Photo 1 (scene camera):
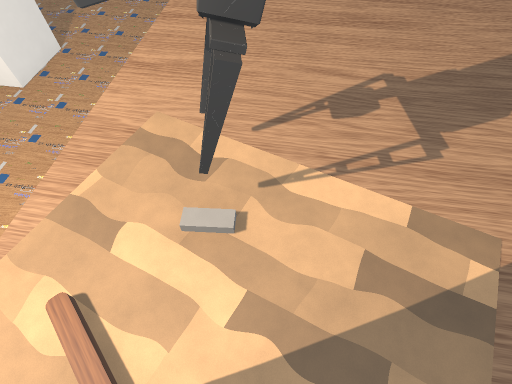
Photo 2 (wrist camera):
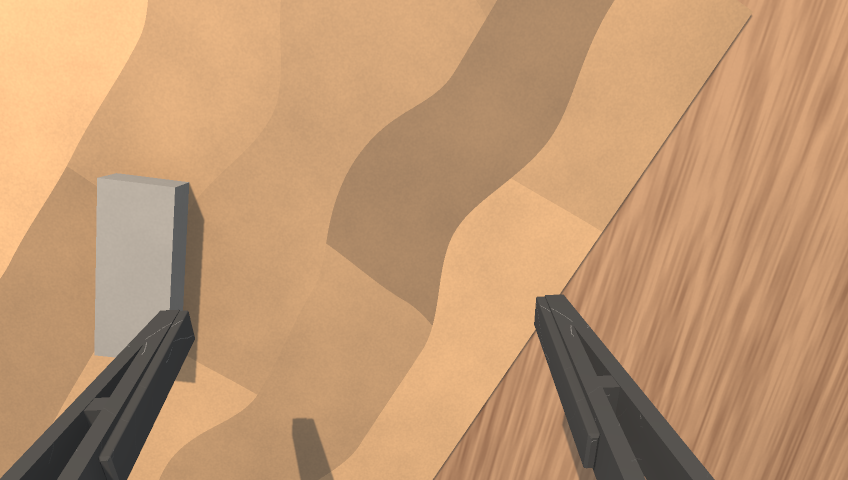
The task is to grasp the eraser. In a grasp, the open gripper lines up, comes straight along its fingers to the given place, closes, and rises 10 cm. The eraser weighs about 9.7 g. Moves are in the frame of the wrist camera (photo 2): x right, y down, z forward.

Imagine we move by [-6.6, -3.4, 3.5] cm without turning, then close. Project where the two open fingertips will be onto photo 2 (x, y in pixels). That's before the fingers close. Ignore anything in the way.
[5, 185] and [279, 175]

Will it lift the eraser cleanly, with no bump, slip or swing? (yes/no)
yes

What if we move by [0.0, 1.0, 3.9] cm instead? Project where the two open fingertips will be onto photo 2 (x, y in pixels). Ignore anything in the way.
[245, 341] and [509, 330]
